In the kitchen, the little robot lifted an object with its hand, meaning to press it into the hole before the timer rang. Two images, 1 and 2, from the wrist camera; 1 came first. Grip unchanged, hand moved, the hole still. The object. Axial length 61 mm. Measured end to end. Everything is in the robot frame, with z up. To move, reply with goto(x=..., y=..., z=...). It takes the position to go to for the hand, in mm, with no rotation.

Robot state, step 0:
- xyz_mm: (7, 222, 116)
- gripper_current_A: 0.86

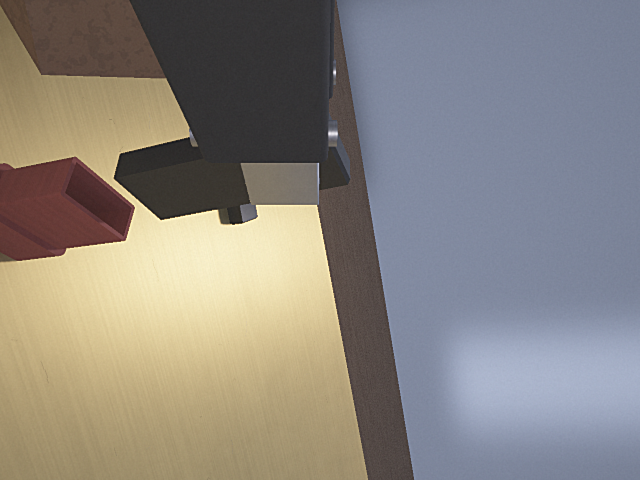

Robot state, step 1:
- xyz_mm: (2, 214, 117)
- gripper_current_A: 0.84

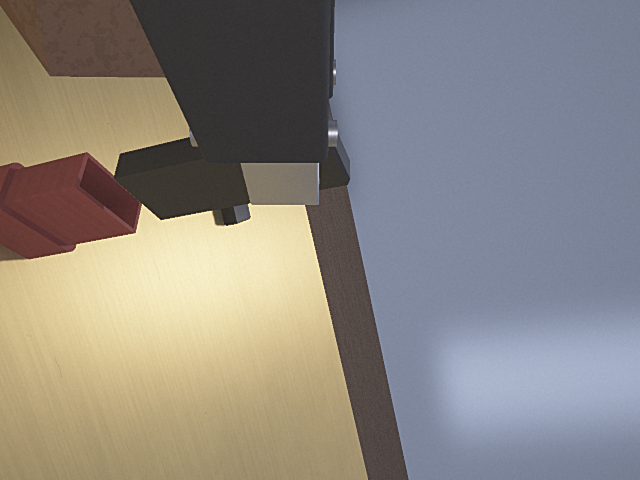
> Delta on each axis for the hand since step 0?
(-5, -8, 1)
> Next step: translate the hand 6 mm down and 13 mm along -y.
goto(x=2, y=201, z=111)
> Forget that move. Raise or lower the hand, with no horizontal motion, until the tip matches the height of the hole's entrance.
goto(x=2, y=214, z=108)
